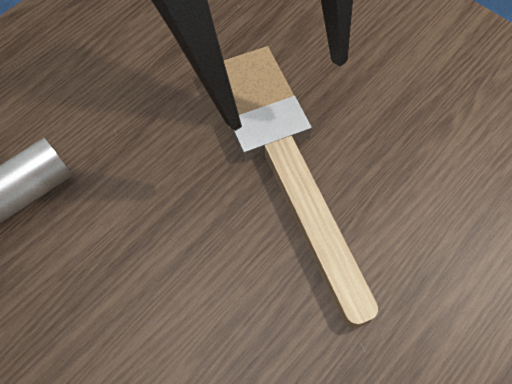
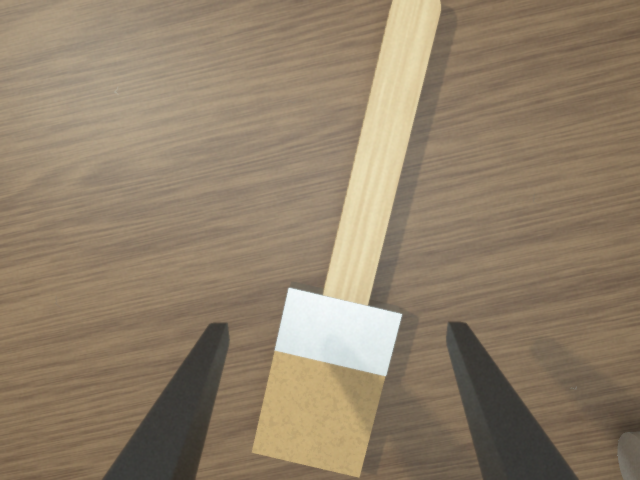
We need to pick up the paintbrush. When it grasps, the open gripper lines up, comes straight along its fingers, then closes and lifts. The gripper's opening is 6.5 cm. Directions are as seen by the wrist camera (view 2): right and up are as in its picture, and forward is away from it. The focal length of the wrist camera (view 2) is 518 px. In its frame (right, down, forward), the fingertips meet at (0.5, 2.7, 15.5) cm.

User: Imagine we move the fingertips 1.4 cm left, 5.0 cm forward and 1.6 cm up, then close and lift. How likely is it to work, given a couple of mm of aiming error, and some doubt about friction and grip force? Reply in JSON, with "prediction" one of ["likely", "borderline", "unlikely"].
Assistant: {"prediction": "borderline"}

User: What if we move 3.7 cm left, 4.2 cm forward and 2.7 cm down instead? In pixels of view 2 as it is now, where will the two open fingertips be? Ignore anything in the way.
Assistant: (150, 382) and (320, 382)

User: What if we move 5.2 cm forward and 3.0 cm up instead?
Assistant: (251, 234) and (414, 233)
